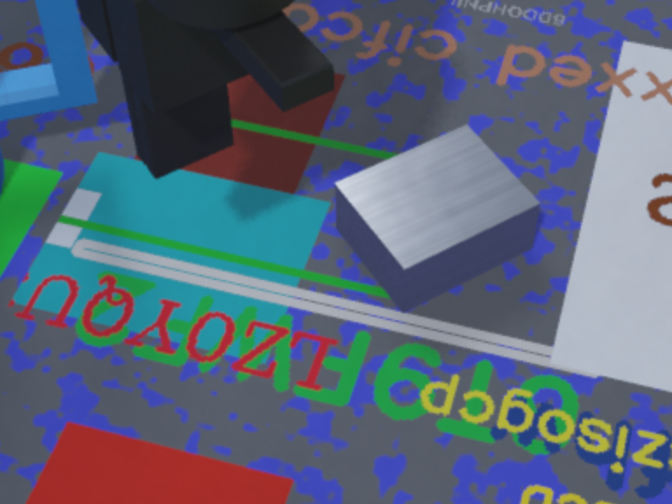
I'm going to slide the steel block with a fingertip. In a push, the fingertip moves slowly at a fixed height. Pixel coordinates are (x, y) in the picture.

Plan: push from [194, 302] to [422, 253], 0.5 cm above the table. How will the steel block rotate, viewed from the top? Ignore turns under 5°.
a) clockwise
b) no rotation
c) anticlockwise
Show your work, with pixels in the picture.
In the picture, it goes mostly right.
The center of mass is at [435, 216]. Projected to the push's height, it's at [434, 225].
The push's line passes below the center of mass.
Pushing right, below the center of mass, turns it counterclockwise.
Answer: c
